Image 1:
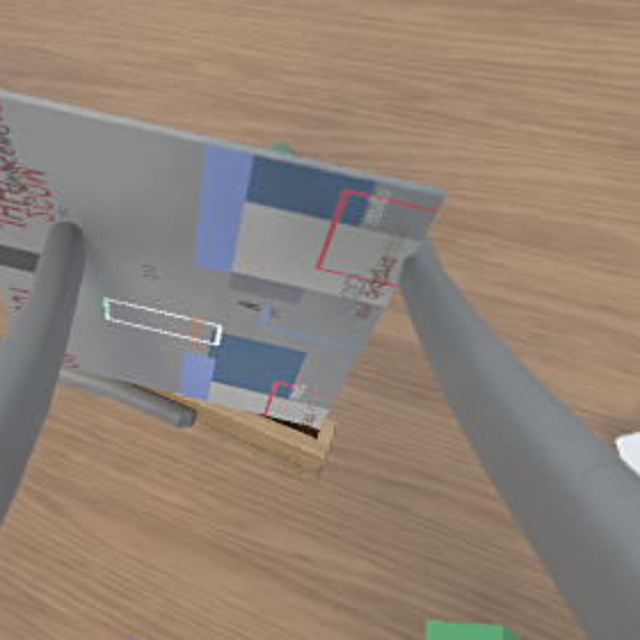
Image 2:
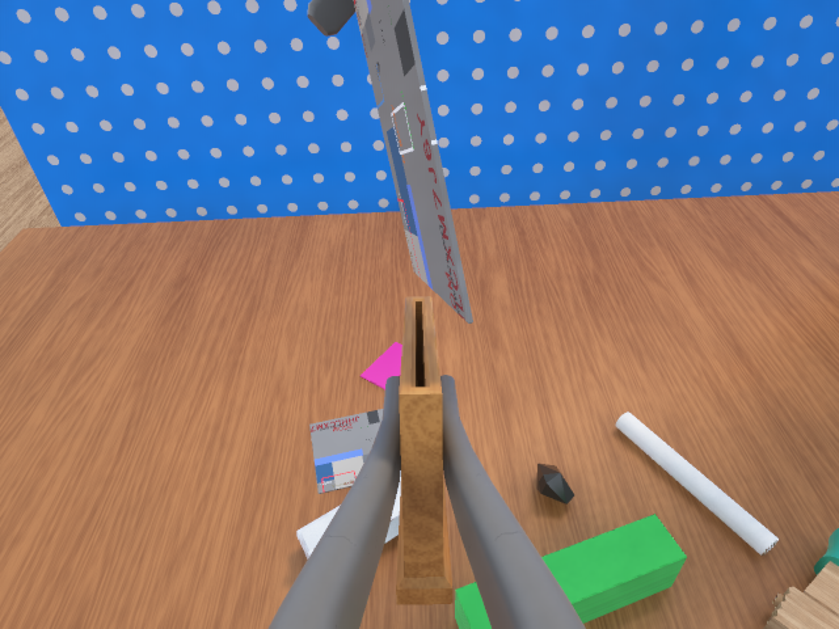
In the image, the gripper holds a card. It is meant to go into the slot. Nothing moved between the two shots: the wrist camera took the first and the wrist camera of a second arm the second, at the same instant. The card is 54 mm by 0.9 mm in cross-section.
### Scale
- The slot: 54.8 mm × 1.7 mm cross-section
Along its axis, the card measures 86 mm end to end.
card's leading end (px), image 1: [168, 389]
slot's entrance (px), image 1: [179, 375]
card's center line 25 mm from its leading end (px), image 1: [172, 340]
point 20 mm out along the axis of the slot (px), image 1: [171, 357]
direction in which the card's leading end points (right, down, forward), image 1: [-0.08, 0.55, 0.83]
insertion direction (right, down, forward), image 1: [0.02, 0.40, 0.92]
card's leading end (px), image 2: [437, 292]
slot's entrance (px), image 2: [419, 332]
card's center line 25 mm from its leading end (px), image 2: [411, 171]
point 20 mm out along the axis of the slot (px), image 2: [417, 238]
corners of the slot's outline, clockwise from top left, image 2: [415, 299], [421, 299], [425, 383], [415, 383]
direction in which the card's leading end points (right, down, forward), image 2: [0.21, 0.95, 0.25]
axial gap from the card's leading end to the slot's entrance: 8.6 mm
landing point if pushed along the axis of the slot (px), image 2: [437, 331]
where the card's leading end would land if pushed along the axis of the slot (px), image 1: [172, 396]

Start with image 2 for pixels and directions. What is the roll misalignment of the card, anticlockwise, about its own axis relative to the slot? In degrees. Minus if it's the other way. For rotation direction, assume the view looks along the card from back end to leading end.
+9.9

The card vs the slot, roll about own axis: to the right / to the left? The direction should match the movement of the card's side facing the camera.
right

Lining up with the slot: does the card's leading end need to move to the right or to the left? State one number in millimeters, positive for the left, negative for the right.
+3.9

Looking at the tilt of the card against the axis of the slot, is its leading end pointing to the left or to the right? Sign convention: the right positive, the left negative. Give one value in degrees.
+11.2

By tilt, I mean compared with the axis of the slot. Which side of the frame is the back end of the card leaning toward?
Left

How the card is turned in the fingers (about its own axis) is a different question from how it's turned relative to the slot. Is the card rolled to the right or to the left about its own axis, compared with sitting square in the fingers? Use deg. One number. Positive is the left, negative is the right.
+15.3

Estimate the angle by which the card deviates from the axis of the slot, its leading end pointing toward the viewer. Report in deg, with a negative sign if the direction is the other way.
+1.1

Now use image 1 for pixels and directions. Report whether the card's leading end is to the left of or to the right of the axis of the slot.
left
